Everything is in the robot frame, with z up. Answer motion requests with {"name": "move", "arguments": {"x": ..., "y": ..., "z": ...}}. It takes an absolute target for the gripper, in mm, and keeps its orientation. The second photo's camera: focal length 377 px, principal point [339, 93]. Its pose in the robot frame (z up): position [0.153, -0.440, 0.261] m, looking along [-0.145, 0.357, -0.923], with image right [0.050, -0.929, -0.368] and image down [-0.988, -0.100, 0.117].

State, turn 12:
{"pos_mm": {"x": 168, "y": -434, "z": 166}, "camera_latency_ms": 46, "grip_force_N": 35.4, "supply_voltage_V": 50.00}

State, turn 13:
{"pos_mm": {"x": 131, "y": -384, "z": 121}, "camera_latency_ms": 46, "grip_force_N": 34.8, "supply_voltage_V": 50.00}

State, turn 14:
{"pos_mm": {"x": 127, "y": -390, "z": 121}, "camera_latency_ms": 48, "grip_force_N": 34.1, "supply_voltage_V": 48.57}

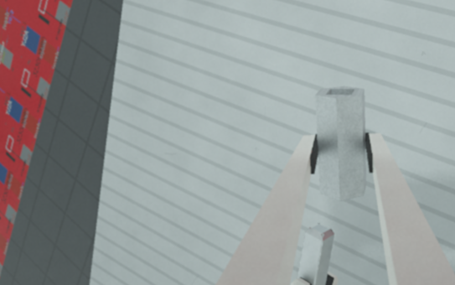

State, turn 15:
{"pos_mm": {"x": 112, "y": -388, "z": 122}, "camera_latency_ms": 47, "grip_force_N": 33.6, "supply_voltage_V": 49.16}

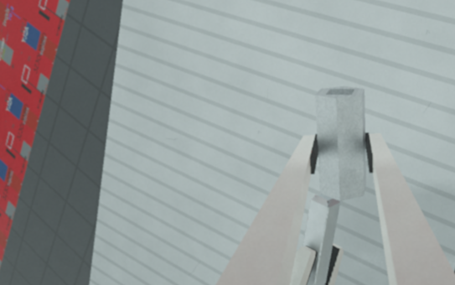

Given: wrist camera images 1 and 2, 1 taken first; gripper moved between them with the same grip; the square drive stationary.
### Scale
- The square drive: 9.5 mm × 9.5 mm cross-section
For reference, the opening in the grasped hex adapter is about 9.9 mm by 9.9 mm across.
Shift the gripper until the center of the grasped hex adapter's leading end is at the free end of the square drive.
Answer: {"name": "move", "arguments": {"x": 107, "y": -380, "z": 121}}
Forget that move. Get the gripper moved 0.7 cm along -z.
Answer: {"name": "move", "arguments": {"x": 112, "y": -388, "z": 115}}
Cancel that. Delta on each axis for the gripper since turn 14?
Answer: {"x": -15, "y": 2, "z": 1}
